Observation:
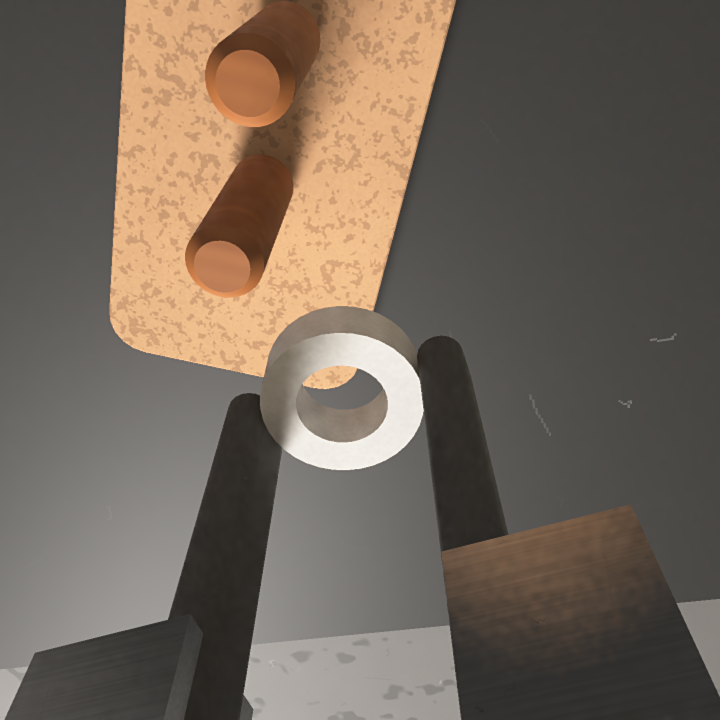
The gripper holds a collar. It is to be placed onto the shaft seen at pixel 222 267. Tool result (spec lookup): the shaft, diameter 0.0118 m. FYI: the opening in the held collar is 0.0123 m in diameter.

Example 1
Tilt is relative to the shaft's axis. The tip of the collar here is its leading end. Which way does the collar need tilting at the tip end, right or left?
Right
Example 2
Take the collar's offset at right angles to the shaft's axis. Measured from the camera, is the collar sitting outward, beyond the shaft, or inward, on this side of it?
Outward
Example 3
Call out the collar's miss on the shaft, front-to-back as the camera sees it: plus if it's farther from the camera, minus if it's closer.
+6.1 mm
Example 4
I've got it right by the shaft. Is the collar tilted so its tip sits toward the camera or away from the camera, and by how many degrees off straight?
Tip away from the camera, 2°
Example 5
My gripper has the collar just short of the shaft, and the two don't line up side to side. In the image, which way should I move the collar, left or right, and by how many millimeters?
Left, 21.0 mm
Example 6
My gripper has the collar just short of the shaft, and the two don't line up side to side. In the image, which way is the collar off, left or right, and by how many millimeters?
Right, 21.0 mm
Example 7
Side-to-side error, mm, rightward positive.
21.0 mm
